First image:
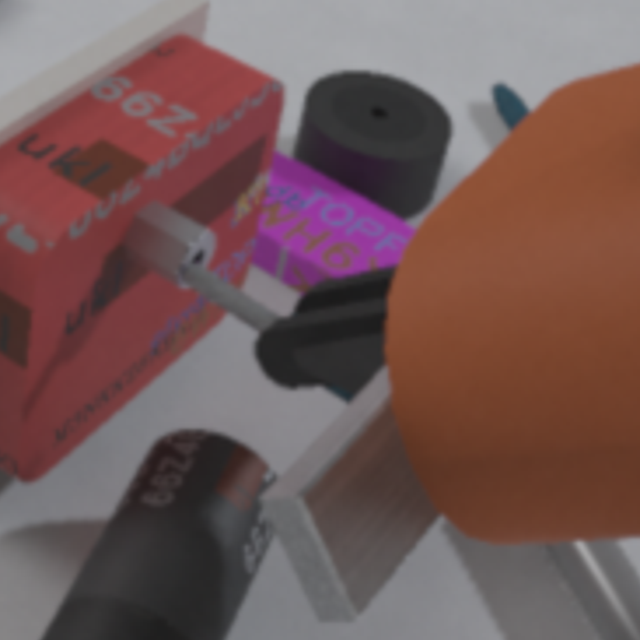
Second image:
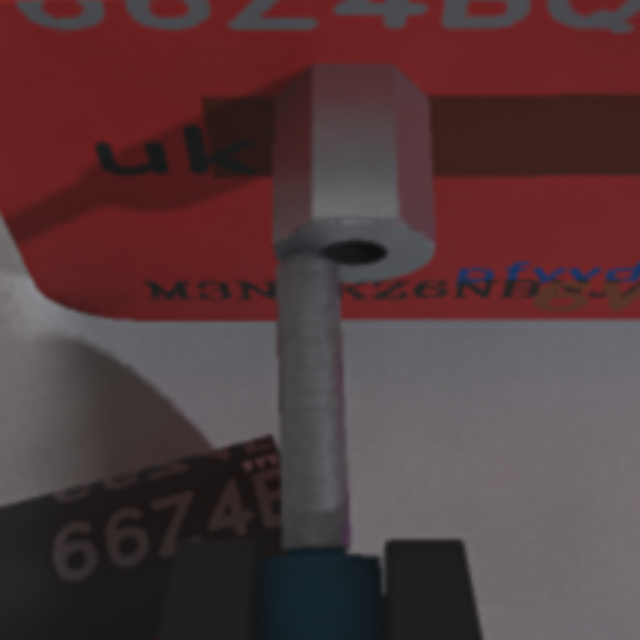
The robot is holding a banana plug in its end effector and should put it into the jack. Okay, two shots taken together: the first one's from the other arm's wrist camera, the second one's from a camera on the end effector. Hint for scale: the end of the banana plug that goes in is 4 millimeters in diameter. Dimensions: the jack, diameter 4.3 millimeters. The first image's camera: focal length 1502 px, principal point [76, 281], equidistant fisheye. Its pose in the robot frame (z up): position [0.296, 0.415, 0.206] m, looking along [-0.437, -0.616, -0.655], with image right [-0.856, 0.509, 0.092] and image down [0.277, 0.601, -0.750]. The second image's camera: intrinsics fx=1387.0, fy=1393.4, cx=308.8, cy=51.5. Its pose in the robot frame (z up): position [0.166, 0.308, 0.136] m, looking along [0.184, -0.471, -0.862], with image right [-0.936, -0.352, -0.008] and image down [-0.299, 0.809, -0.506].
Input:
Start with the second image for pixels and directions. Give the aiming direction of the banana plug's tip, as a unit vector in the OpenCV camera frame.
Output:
[-0.04, -0.91, 0.42]
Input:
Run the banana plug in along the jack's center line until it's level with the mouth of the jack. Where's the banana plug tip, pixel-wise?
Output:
[306, 253]
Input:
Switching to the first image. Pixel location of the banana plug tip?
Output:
[187, 271]
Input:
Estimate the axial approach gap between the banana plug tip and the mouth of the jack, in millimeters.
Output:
0.3
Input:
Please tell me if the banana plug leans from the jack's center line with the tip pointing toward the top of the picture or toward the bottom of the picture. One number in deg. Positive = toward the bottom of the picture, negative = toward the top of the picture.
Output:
-3
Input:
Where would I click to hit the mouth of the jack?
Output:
[196, 260]
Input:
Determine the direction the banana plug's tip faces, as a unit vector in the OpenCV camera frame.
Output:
[-0.79, -0.52, 0.33]
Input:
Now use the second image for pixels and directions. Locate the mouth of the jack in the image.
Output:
[354, 252]
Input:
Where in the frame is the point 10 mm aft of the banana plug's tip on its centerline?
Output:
[312, 419]
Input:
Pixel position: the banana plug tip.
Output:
[306, 258]
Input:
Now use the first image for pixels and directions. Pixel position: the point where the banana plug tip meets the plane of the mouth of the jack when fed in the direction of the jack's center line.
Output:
[185, 270]
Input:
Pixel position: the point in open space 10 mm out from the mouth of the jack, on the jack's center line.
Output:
[248, 290]
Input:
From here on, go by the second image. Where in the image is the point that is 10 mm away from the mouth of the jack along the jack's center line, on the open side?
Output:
[357, 409]
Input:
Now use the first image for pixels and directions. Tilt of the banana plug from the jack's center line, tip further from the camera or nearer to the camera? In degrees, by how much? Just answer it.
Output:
5° nearer
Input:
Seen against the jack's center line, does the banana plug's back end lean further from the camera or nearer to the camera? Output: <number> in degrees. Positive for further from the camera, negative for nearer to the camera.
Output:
5
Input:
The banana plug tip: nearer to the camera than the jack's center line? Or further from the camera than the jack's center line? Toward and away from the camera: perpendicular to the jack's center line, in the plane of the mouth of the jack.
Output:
Nearer
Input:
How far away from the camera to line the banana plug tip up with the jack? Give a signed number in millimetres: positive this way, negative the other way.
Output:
2.1
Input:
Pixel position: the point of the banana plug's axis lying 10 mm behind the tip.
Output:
[239, 304]
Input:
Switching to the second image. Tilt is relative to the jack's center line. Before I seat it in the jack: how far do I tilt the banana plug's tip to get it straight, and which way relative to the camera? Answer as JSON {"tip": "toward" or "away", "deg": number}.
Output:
{"tip": "away", "deg": 6}
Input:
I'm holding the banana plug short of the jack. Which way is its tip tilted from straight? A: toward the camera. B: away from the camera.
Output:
A
